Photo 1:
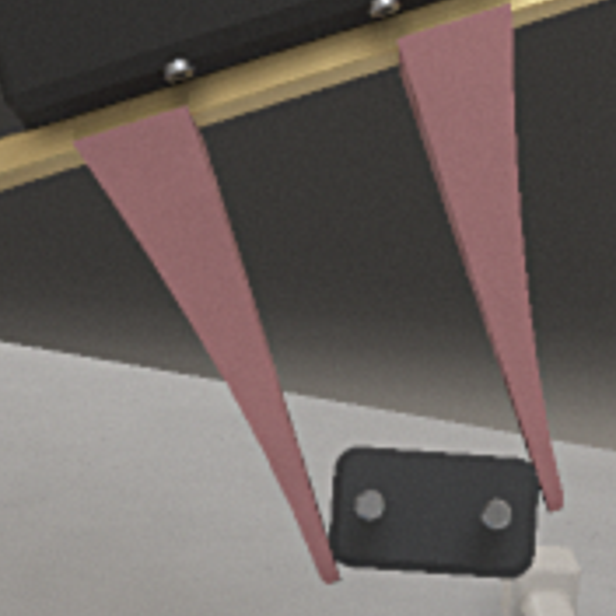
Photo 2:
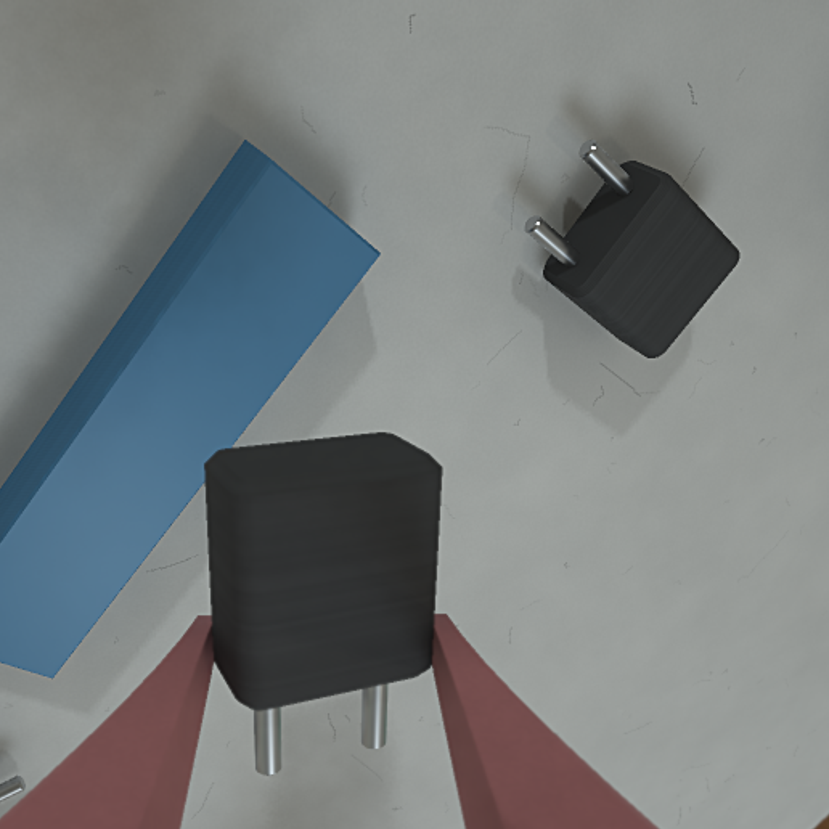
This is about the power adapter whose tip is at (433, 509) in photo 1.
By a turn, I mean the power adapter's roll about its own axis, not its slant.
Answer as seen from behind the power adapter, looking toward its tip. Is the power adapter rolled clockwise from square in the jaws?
No
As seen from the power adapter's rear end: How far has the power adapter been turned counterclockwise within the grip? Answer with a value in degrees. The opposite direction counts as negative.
+22
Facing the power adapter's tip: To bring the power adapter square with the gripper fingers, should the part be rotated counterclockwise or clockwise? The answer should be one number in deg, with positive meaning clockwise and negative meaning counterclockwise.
-22
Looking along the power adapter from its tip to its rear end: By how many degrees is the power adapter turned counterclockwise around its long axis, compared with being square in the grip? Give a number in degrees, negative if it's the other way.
-22
